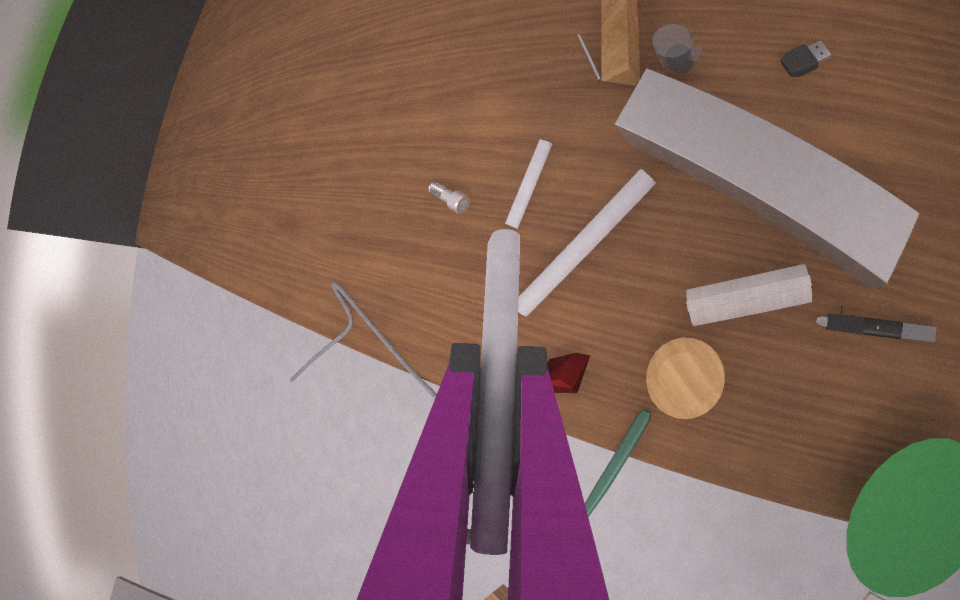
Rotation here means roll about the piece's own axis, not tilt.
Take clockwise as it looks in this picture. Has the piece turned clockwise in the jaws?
yes

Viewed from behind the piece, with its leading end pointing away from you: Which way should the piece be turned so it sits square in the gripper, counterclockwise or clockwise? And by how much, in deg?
13.6° counterclockwise
